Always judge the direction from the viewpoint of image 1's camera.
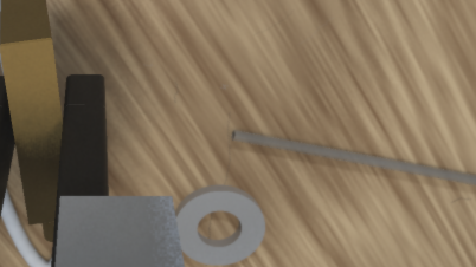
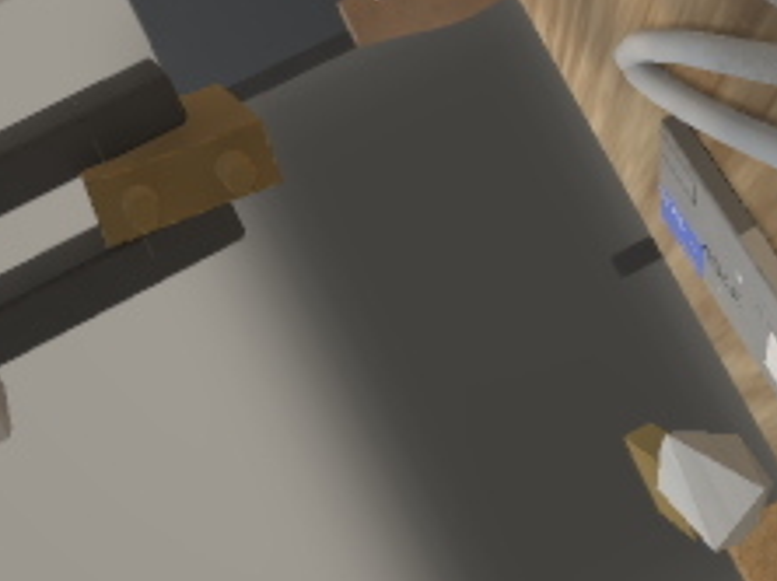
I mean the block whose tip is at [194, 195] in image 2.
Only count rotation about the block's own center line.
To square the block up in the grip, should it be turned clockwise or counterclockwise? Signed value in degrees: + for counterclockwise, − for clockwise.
-7
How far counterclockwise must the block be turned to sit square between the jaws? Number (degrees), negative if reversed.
-7
